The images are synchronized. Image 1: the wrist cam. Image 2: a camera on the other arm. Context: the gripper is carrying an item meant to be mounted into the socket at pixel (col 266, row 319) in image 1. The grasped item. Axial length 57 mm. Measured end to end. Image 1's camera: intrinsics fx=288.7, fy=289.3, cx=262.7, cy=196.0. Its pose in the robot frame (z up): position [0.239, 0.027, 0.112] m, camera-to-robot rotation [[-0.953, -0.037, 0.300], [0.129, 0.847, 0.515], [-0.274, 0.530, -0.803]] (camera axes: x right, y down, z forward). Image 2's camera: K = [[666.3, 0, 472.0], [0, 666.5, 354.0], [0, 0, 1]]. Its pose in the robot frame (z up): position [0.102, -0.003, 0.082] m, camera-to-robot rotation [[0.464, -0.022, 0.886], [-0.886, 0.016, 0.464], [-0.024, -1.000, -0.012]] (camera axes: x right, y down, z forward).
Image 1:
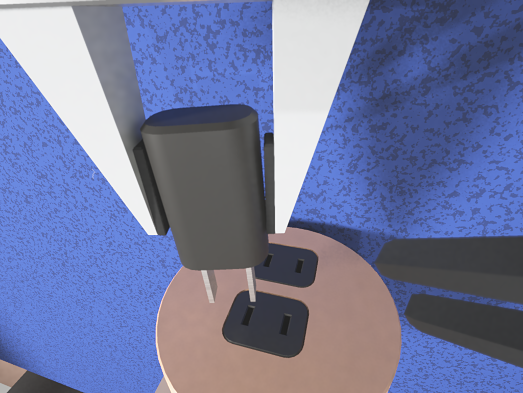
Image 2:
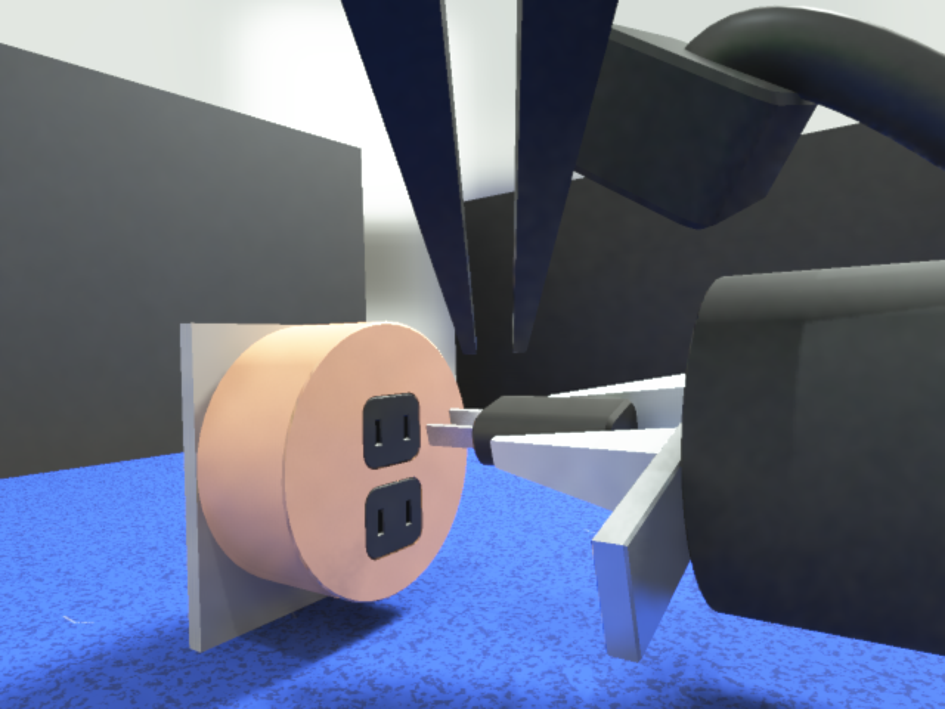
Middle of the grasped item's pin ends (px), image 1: (233, 294)
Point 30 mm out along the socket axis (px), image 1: (263, 251)
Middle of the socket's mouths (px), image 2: (393, 429)
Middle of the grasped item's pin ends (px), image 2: (439, 426)
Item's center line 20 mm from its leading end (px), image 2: (497, 429)
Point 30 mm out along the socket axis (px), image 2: (478, 435)
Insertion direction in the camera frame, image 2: [-0.83, 0.01, 0.55]
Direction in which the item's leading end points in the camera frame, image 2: [-0.86, 0.01, 0.51]
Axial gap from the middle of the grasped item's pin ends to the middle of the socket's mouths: 9 mm
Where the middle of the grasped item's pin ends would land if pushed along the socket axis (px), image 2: (415, 425)
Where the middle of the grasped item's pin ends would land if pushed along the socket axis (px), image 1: (236, 312)
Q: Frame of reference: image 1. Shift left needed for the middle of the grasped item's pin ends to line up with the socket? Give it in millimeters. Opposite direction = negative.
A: -10
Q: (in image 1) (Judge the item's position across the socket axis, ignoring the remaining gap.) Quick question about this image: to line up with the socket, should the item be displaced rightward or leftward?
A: It should be displaced rightward.
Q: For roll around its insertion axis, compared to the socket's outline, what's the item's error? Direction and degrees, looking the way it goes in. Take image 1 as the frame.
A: Counterclockwise 15°
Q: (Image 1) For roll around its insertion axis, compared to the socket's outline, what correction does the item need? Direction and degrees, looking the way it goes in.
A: Clockwise 15°
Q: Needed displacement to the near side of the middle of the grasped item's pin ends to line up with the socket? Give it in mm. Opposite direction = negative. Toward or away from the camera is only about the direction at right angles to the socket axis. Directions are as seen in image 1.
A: +4
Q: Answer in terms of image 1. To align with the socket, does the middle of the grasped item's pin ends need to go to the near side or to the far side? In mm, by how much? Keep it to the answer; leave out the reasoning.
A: Near side, 4 mm
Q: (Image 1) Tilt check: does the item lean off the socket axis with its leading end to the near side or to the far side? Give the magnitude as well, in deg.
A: Near side, 1°
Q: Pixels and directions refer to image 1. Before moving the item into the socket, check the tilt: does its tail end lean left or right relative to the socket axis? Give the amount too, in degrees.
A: Left, 2°
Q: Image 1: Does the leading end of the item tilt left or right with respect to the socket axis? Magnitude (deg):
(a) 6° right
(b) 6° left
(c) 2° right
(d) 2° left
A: c
